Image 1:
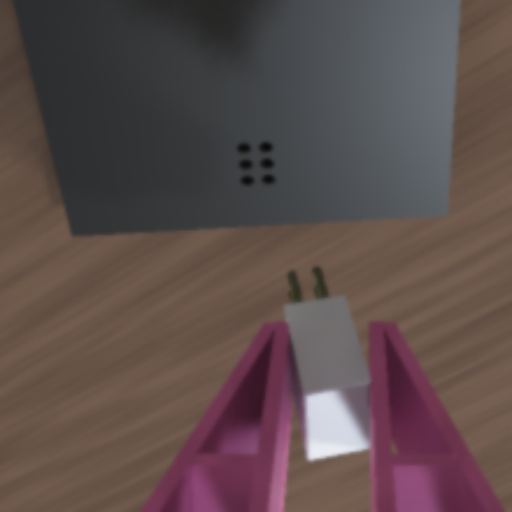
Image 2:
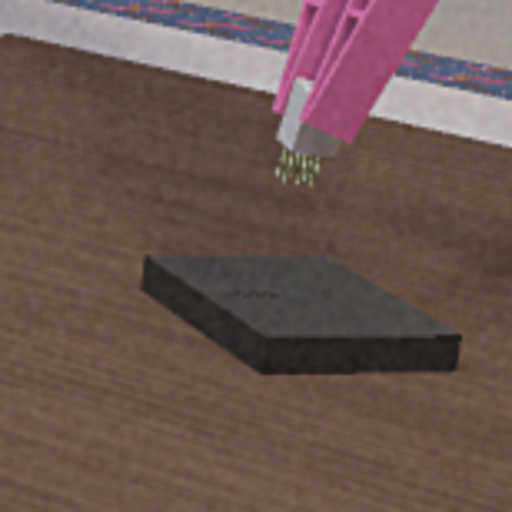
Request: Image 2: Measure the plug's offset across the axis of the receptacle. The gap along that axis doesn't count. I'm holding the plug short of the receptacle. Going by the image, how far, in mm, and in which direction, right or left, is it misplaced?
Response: 5.1 mm, right
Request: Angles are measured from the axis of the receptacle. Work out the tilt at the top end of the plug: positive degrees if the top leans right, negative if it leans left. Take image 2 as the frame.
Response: +10°
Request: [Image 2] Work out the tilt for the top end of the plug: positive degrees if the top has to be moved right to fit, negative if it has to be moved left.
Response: -10°
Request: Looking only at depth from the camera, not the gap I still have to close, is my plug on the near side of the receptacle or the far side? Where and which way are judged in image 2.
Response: It's on the near side.
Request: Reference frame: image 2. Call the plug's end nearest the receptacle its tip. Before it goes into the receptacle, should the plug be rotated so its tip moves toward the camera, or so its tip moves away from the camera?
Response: It should be rotated so its tip moves toward the camera.
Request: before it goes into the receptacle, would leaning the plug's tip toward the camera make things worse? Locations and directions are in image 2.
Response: no
